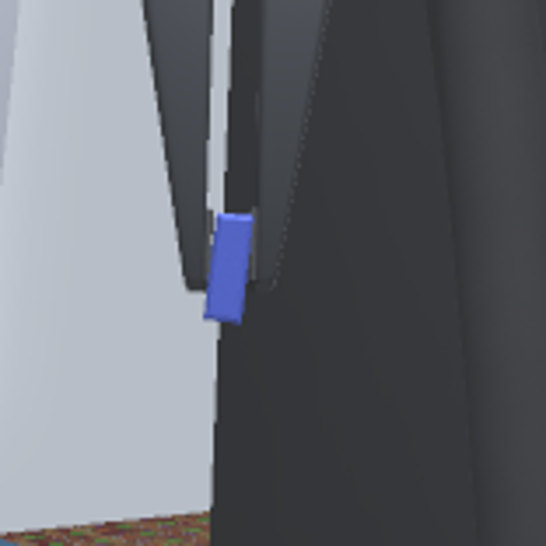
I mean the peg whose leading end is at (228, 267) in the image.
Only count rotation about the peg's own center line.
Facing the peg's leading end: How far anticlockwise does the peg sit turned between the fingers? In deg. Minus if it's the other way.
-6.3
